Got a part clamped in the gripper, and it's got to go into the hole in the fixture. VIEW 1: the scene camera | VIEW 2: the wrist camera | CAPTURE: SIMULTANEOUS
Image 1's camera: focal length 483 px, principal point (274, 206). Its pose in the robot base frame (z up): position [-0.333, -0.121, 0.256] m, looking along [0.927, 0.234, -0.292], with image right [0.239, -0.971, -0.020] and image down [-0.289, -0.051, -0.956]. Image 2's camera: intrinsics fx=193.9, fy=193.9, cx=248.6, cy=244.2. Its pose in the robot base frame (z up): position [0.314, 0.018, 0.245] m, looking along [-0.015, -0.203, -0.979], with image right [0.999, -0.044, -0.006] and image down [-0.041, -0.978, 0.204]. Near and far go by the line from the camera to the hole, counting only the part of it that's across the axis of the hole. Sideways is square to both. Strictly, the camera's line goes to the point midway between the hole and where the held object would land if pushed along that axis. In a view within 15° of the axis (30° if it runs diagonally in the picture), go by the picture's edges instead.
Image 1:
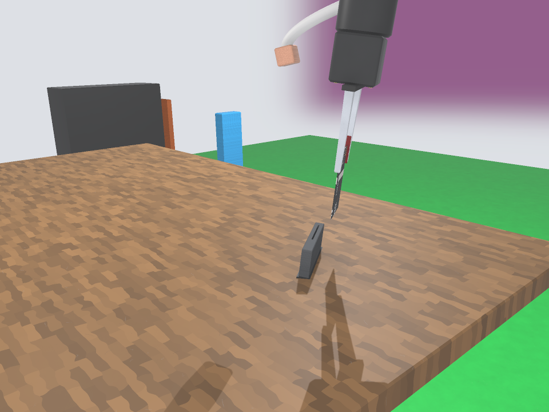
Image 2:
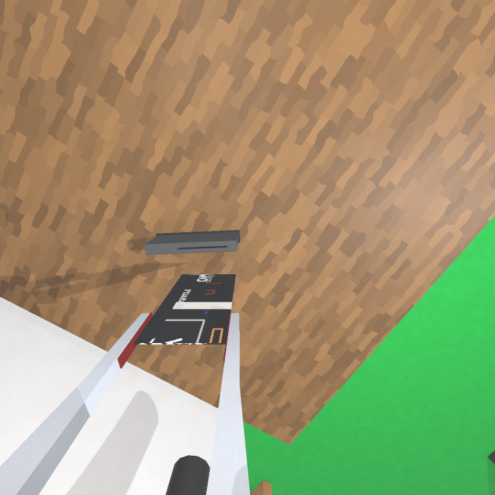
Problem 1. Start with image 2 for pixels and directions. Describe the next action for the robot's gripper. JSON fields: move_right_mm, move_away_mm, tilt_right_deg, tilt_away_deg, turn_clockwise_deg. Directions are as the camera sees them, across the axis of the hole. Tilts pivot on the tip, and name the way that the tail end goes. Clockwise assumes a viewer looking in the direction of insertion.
{"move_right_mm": -19.6, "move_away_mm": -11.2, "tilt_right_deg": 0, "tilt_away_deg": 0, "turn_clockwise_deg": -3}
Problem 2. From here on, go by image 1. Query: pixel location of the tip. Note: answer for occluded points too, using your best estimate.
(334, 213)
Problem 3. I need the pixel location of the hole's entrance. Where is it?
(315, 232)
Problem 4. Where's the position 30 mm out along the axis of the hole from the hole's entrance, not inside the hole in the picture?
(318, 210)
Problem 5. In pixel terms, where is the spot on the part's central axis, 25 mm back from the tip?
(337, 195)
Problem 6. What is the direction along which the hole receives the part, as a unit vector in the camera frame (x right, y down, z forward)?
[-0.10, 0.94, 0.32]
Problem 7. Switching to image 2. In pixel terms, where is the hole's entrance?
(202, 247)
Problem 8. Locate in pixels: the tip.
(208, 274)
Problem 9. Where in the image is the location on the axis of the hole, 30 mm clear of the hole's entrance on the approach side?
(194, 258)
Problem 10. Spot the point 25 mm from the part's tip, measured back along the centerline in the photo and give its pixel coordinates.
(203, 288)
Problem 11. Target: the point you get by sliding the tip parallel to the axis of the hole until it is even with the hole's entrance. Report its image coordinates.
(213, 263)
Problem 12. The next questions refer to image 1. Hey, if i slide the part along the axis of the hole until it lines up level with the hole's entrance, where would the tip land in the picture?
(331, 231)
